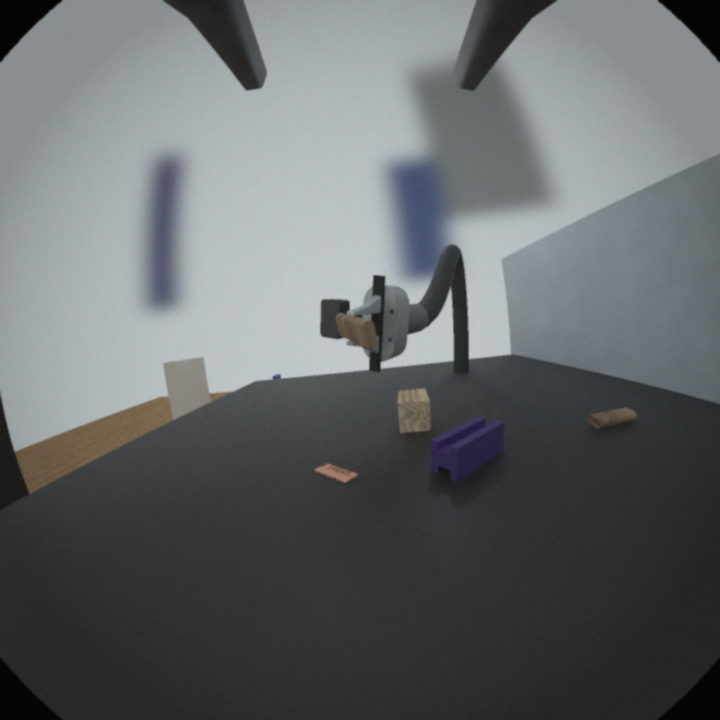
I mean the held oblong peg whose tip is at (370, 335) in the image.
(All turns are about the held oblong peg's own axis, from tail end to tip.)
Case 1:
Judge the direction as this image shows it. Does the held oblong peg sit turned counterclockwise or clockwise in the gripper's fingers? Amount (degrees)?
counterclockwise, 16.7°
